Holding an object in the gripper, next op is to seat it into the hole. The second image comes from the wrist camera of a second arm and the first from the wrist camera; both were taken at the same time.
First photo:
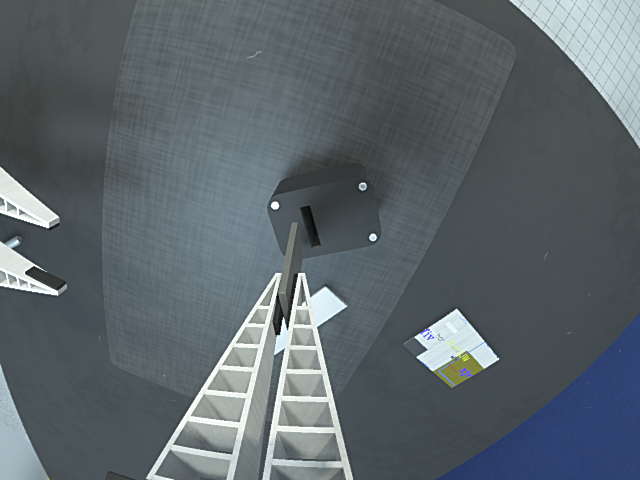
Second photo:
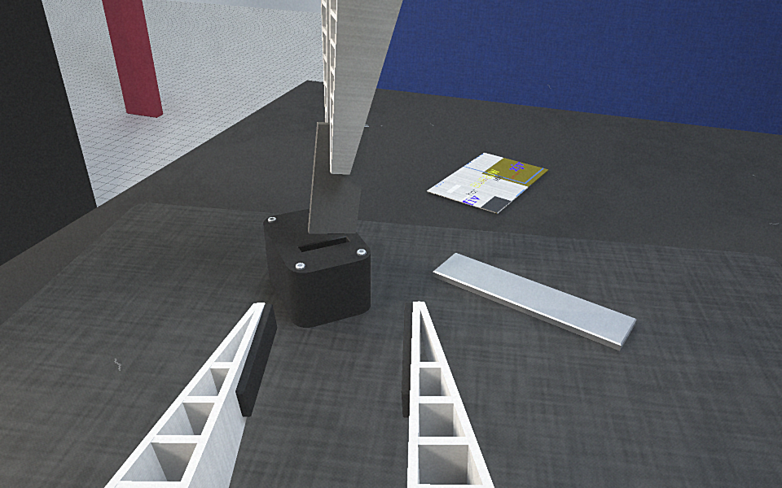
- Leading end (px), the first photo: (297, 240)
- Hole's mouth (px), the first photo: (310, 227)
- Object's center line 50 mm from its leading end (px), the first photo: (286, 307)
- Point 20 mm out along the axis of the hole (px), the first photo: (307, 243)
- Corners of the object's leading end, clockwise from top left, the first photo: (292, 222), (297, 222), (302, 256), (297, 257)
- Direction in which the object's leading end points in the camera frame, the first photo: [0.04, -0.56, 0.83]
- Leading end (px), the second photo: (331, 232)
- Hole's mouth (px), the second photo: (324, 243)
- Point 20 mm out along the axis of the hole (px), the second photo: (322, 207)
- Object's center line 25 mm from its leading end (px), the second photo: (337, 184)
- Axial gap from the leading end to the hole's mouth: 9.8 mm
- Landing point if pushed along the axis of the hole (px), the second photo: (332, 249)
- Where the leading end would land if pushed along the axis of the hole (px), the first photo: (299, 232)
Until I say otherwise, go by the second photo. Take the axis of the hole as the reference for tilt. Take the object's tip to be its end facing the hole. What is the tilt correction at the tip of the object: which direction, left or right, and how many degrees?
Right, 7°
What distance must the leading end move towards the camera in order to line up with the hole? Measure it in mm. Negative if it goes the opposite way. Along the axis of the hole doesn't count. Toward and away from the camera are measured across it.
-6.1
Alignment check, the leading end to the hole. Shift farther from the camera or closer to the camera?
Farther
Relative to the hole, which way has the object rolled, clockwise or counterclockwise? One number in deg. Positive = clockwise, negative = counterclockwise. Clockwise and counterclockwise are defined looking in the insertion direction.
9
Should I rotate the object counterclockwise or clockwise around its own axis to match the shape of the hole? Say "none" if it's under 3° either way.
Counterclockwise
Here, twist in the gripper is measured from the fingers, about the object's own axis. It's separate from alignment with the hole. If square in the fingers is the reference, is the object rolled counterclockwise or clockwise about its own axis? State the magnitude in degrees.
Counterclockwise, 2°
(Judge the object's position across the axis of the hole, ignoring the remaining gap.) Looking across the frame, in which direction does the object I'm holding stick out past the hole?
To the right.
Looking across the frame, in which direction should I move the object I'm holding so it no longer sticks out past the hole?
To the left.
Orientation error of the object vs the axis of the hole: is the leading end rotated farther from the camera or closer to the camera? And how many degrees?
Closer, 1°
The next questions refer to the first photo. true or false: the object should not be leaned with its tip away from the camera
false
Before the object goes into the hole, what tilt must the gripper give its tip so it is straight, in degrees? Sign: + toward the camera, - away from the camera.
-7°
